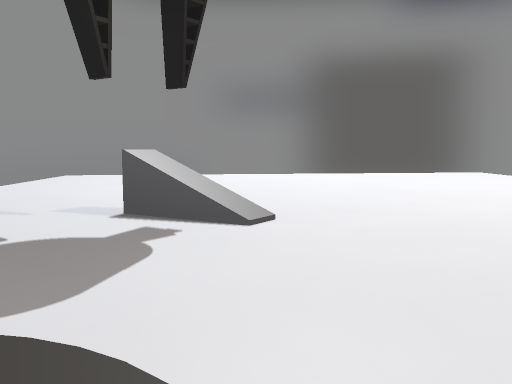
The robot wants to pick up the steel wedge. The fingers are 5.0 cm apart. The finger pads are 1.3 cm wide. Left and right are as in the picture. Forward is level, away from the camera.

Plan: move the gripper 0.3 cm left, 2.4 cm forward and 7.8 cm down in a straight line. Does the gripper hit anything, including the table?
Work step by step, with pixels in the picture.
Path of the gripper's tip: [141, 83] to [149, 221]
Height above the table: 7.6 cm to -0.2 cm
After 4.9 cm, a finger hits the steel wedge at [169, 167].
Answer: Yes.
